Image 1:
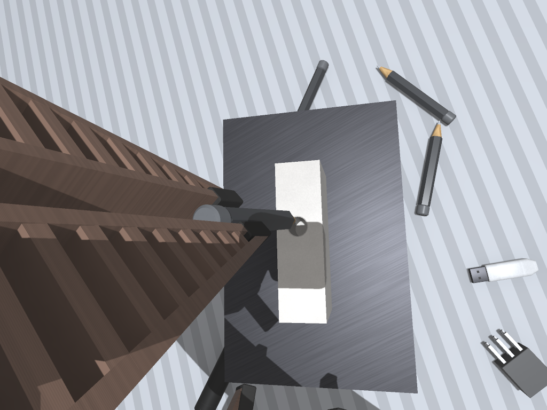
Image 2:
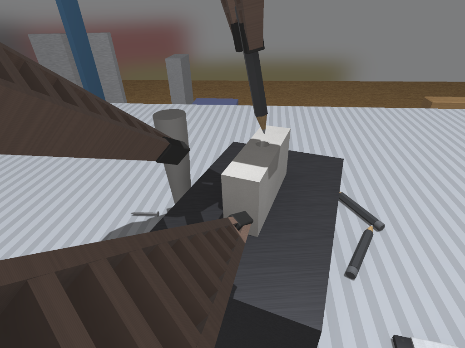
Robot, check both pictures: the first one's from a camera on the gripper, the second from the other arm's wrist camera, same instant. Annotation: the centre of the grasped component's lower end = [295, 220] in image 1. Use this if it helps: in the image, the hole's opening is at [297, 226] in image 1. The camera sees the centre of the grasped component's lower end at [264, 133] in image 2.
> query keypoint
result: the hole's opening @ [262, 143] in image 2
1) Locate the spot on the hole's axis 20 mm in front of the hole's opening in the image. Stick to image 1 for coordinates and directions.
[291, 223]
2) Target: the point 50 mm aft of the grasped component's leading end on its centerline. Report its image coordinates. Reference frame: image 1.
[255, 220]
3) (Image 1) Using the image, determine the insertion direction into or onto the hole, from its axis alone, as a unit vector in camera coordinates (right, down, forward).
[0.22, 0.12, 0.97]
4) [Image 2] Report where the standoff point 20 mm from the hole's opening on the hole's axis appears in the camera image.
[263, 119]
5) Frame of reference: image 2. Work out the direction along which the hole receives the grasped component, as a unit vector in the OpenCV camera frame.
[0.03, 0.84, 0.53]
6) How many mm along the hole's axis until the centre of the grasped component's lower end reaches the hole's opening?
7 mm
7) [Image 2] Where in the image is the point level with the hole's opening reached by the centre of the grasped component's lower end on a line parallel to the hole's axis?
[264, 142]
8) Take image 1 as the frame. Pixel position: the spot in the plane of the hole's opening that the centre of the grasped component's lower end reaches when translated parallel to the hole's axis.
[297, 221]
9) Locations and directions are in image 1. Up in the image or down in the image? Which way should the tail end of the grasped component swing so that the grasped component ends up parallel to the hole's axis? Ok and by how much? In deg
up, 5°
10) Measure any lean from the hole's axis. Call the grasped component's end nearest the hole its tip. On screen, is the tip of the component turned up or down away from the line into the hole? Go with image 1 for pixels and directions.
up
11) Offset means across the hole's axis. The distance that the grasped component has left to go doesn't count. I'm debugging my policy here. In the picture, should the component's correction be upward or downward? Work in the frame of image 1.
Downward
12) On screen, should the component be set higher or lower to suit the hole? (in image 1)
lower
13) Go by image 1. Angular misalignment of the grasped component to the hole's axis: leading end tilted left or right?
right
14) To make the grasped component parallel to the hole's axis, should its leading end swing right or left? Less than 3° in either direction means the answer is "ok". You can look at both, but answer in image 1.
left
